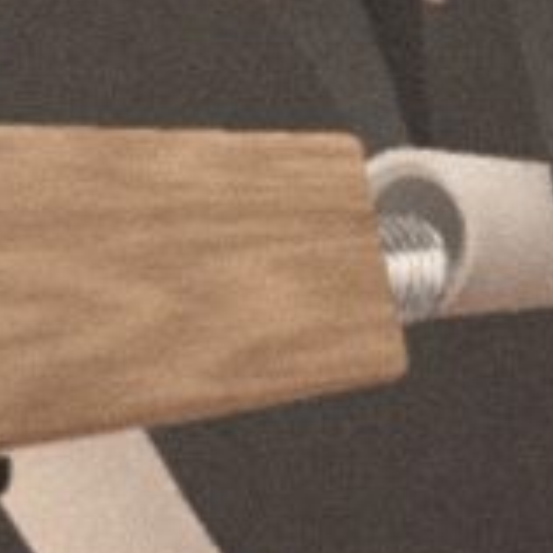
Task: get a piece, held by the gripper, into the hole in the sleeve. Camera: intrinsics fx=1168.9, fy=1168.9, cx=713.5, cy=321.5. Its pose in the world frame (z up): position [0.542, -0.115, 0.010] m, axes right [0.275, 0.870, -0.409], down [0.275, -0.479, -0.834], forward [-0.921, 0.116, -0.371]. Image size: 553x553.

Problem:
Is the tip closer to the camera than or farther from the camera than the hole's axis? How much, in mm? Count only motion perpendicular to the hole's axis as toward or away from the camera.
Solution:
closer, 1 mm
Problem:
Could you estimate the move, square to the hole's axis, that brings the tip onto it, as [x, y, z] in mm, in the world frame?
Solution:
[-1.6, 1.6, 4.4]
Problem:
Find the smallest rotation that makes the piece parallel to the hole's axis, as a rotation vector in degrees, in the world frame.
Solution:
[-1, -1, 0]
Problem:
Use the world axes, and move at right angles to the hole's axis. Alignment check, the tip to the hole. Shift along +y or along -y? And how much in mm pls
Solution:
+y, 2 mm
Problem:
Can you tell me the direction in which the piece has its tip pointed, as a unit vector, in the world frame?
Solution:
[-0.77, 0.49, -0.42]
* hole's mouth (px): (405, 234)
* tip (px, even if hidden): (407, 268)
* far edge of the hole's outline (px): (356, 235)
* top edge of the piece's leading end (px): (404, 218)
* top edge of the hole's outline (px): (403, 174)
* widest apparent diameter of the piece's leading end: 101 px
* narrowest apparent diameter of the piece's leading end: 82 px
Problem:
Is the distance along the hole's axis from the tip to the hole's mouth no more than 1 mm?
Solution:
yes
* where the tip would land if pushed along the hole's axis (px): (411, 268)
